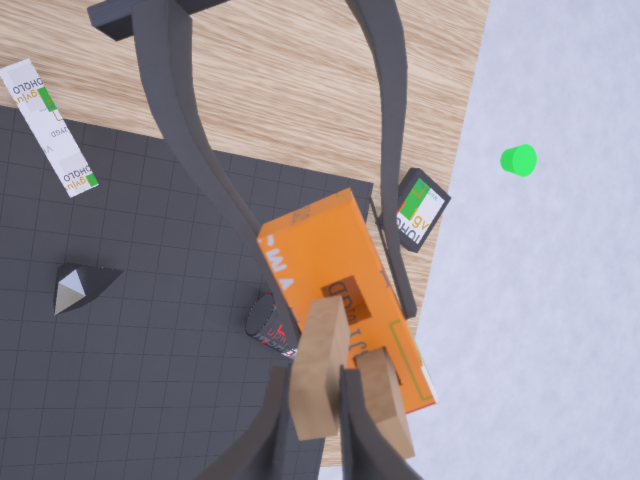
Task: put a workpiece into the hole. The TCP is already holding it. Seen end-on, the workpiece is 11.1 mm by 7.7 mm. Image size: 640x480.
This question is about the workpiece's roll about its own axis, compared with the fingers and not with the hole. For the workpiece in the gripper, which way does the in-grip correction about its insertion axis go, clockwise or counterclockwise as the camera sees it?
clockwise
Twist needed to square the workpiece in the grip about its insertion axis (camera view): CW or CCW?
CW
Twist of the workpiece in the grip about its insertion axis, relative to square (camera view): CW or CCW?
CCW
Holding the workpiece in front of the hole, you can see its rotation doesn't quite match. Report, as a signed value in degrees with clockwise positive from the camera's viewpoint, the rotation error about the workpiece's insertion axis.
+10 degrees
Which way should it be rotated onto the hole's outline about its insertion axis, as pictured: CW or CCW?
CCW
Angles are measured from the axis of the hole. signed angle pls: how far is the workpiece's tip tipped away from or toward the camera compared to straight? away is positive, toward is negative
-2°
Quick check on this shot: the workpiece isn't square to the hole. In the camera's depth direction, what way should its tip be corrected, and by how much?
Away from the camera, 2°
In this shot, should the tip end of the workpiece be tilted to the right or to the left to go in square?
It should be tilted to the left.
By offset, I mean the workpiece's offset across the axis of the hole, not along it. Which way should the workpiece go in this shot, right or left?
It should go right.
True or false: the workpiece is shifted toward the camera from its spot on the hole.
False
